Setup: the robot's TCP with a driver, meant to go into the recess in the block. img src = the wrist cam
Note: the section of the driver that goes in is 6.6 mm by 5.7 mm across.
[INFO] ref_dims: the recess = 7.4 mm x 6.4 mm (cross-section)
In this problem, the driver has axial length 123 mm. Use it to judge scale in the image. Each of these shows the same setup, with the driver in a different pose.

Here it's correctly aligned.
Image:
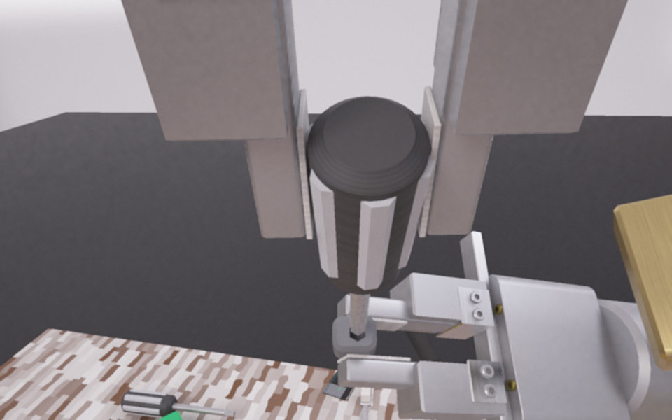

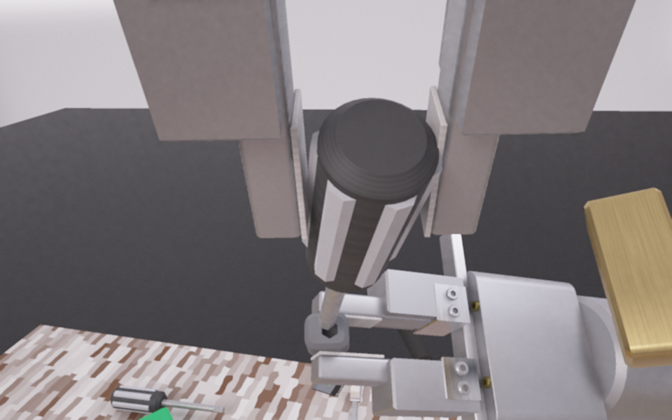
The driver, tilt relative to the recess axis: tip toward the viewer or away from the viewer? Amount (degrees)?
Away, 2 degrees
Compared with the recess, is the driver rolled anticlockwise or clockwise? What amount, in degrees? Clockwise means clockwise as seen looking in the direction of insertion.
Anticlockwise, 14 degrees
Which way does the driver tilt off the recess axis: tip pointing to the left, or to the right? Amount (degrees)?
Left, 7 degrees
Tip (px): (326, 322)

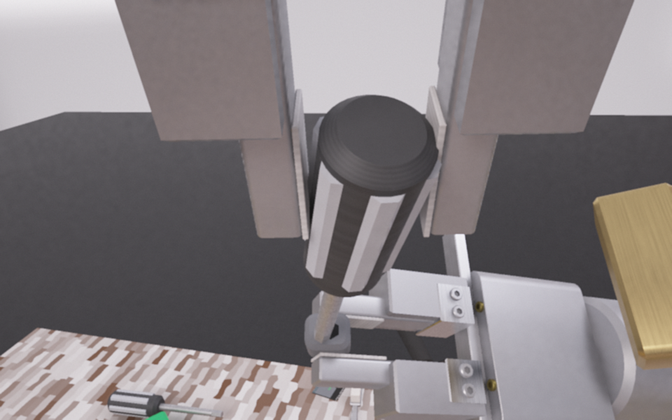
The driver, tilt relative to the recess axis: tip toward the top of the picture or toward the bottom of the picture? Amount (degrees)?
Down, 2 degrees
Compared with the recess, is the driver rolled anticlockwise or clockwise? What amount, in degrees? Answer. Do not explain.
0 degrees
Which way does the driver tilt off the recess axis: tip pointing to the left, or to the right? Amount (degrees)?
Left, 8 degrees
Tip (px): (321, 335)

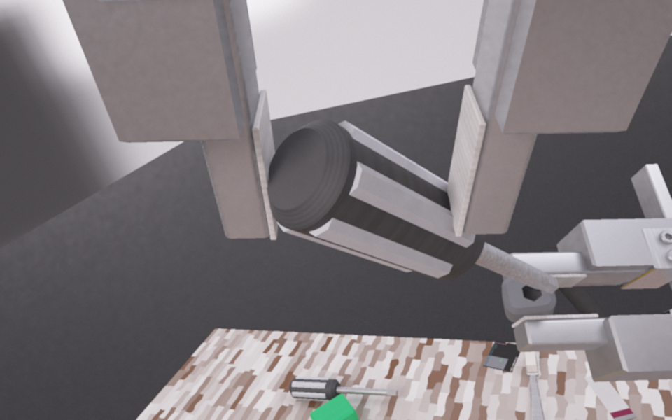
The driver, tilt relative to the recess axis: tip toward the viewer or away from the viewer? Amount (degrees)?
Away, 11 degrees
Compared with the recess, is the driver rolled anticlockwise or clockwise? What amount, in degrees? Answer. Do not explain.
Clockwise, 1 degree
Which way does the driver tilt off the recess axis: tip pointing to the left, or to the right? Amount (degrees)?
Right, 22 degrees
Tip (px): (550, 284)

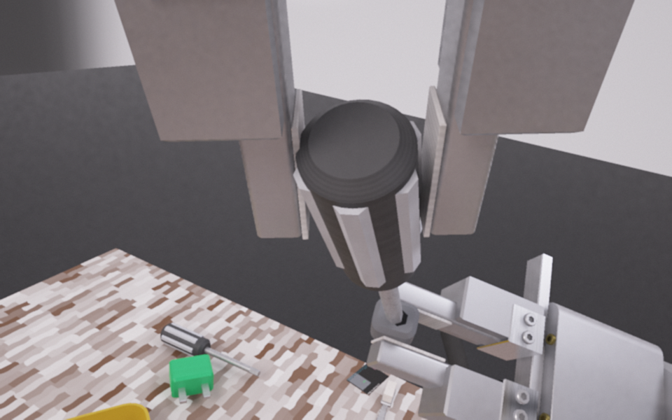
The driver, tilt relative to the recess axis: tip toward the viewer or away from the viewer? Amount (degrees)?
Away, 5 degrees
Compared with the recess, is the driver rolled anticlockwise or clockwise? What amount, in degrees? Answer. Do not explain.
Anticlockwise, 1 degree
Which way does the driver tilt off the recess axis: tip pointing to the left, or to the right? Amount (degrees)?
Right, 7 degrees
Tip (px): (394, 316)

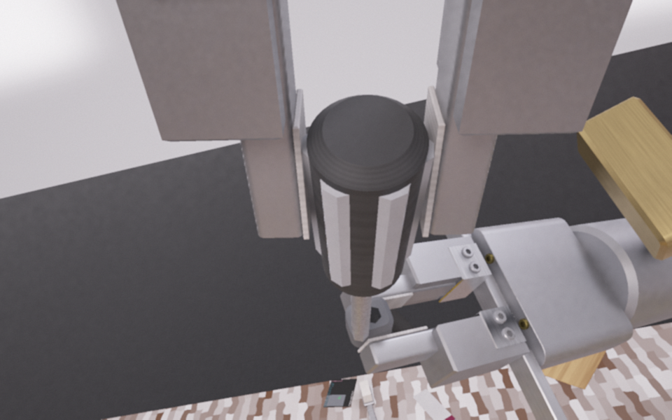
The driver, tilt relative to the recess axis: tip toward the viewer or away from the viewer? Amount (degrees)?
0 degrees
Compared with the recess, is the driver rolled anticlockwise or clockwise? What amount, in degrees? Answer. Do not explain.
0 degrees
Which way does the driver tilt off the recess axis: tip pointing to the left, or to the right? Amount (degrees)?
0 degrees
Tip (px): (360, 334)

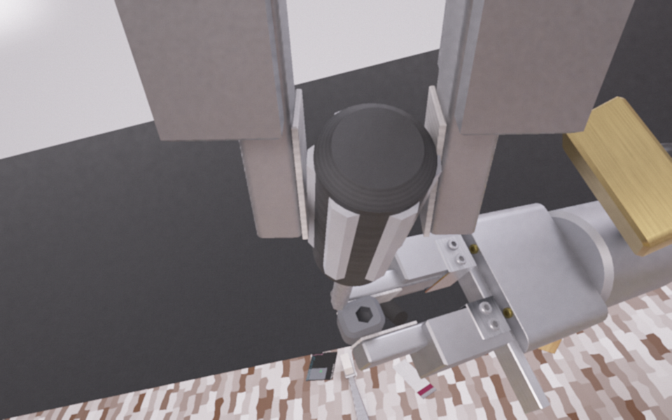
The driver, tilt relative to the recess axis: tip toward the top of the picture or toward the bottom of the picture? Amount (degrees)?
Up, 3 degrees
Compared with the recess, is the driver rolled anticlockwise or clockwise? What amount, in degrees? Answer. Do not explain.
0 degrees
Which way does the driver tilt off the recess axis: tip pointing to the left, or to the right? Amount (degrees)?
Left, 2 degrees
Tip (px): (339, 302)

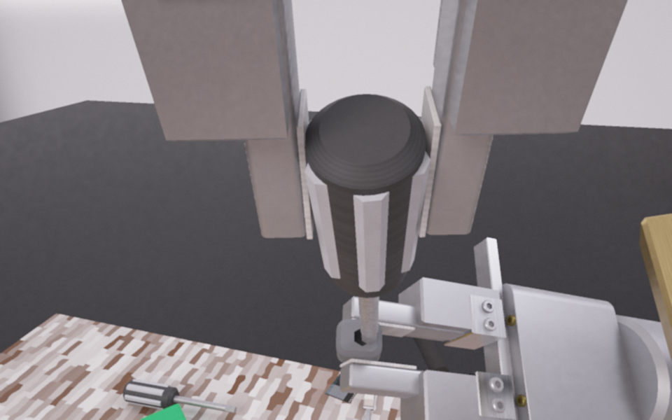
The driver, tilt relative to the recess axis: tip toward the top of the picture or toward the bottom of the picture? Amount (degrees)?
Down, 2 degrees
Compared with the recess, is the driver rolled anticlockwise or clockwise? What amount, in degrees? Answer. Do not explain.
Clockwise, 1 degree
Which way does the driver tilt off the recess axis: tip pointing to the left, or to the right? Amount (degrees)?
Right, 2 degrees
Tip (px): (369, 336)
